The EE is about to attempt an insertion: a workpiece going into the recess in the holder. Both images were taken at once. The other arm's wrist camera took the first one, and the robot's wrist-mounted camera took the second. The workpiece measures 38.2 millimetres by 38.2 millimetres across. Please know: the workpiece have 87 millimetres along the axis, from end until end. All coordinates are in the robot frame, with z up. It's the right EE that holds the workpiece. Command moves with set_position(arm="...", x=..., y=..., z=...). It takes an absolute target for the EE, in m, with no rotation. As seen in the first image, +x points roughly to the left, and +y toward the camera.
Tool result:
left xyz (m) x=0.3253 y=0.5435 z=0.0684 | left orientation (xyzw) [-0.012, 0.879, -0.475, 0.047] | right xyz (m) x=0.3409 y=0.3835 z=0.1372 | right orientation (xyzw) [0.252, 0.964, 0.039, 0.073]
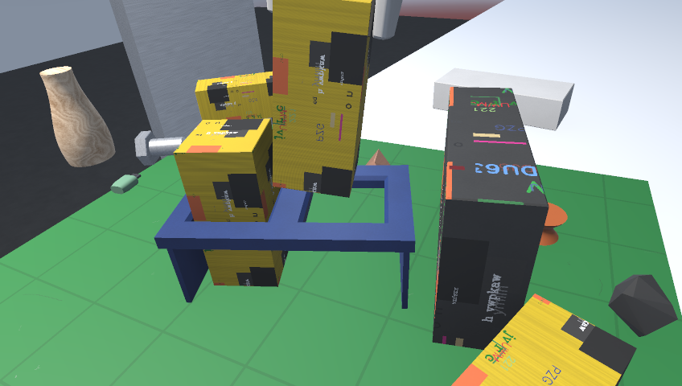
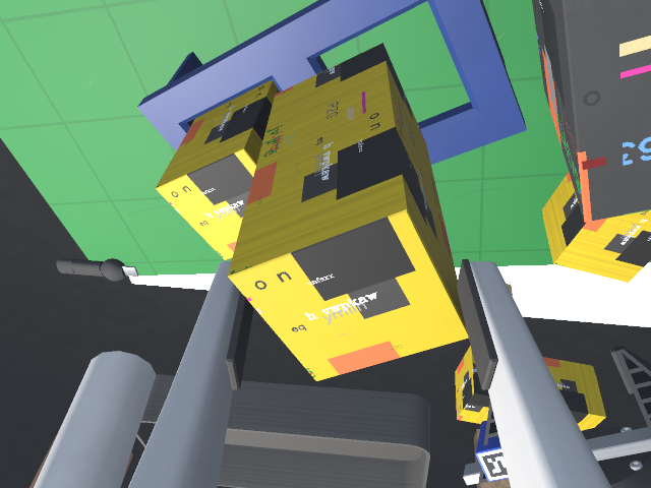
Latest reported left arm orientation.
[-0.012, 0.879, -0.475, 0.047]
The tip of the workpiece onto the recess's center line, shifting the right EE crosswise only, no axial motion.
set_position(arm="right", x=0.3267, y=0.3851, z=0.1372)
